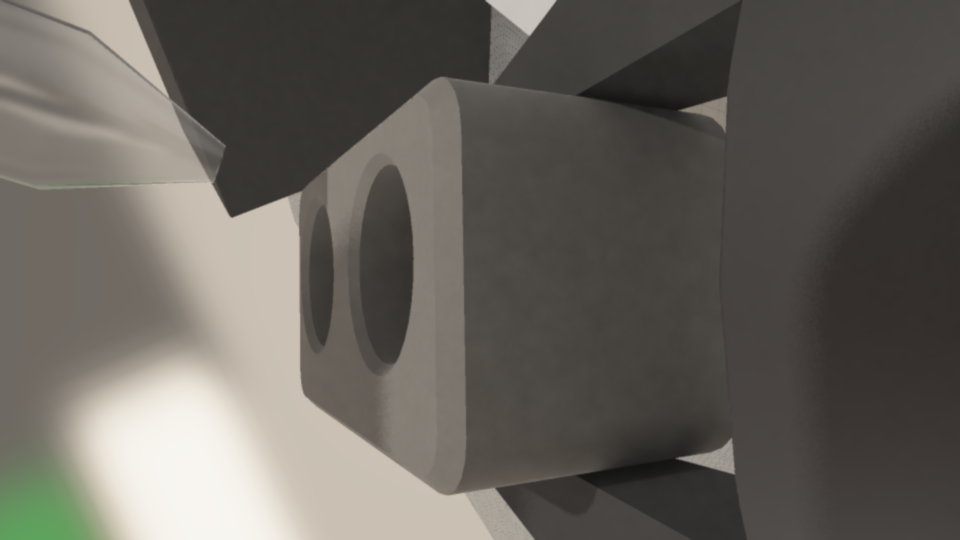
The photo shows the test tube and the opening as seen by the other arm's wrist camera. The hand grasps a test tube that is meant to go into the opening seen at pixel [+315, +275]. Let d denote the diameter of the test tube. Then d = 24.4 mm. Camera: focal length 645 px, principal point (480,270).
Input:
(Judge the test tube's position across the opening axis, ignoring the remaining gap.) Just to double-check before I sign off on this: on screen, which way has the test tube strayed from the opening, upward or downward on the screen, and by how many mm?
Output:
Upward, 18.1 mm
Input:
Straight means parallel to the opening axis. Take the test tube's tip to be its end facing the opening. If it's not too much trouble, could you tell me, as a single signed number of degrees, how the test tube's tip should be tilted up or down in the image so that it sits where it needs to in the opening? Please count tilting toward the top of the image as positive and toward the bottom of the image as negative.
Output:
+17°
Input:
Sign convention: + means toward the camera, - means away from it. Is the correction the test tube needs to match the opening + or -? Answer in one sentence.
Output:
The correction is -.
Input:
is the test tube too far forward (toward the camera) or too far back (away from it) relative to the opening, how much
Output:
too far forward, 3.5 mm
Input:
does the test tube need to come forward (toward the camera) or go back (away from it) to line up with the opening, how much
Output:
back, 3.5 mm
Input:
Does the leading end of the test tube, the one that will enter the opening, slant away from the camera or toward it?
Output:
toward
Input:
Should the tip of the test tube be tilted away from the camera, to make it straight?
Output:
Yes
